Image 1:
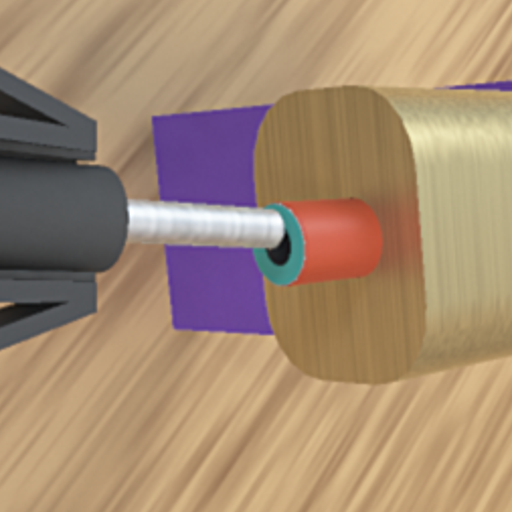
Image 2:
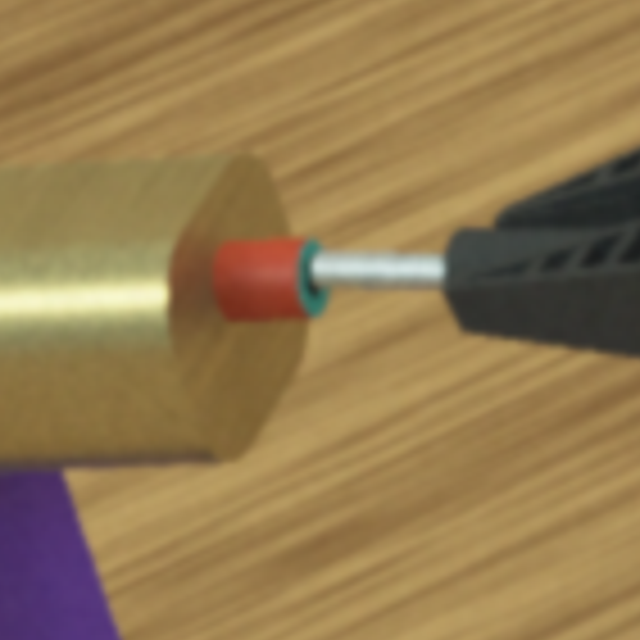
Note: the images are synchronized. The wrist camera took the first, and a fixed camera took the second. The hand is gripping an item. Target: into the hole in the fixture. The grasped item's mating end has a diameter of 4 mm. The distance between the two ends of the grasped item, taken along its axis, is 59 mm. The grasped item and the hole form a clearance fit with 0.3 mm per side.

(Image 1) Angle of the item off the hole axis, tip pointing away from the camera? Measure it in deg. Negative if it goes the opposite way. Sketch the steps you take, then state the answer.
If it were straight, the item would be seen about 55° from end-on
It's seen about 55° from end-on
Its back end leans 55 - 55 = 0°
Final answer: 0

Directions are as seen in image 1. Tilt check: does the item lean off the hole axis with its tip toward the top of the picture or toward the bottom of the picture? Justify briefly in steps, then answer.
Tip at (275, 229)
20 mm back along its center line: (76, 218)
If it were straight, that would be at (77, 244)
The difference has a component of 26.8 px toward the top of the picture
At about 11.38 px/mm, that's 26.8 / 11.38 = 2.4 mm
Its back end leans asin(2.4 / 20) = 7° that way, so its tip points toward the bottom of the picture
Final answer: Down

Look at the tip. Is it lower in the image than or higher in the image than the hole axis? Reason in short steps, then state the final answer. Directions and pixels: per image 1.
Tip at (275, 229), hole at (278, 244)
Gap along the axis ≈ 1.5 mm
Pushed straight in, it lands at (288, 228)
Its miss has a component of 15.7 px toward the top of the picture
Scale that way ≈ 9.63 px/mm
Offset = 15.7 / 9.63 = 1.6 mm
Final answer: Higher

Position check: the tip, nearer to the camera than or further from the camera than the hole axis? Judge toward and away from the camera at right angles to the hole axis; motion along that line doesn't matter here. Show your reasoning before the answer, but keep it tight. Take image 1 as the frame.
Image 1: tip at (275, 229), hole at (278, 244)
Image 2: tip at (316, 270), hole at (313, 278)
Let g be the gap along the axis, d the offset away from image 1's camera, and s the offset downward in image 1
s ≈ -1.6 mm
In image 1 it looks 0.0 mm out along the axis: 0.81 g + 0.58 d = 0.0
In image 2 it looks -0.9 mm across the axis (down is positive): 0.84 d - 0.55 s = -0.9
Solving: g = 1.5 mm, d = -2.1 mm
Final answer: Nearer
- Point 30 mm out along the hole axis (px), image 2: (570, 264)
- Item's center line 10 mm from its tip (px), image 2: (398, 271)
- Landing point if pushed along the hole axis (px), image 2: (303, 270)

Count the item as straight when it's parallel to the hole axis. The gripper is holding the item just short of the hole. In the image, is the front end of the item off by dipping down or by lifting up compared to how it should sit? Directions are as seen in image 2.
up
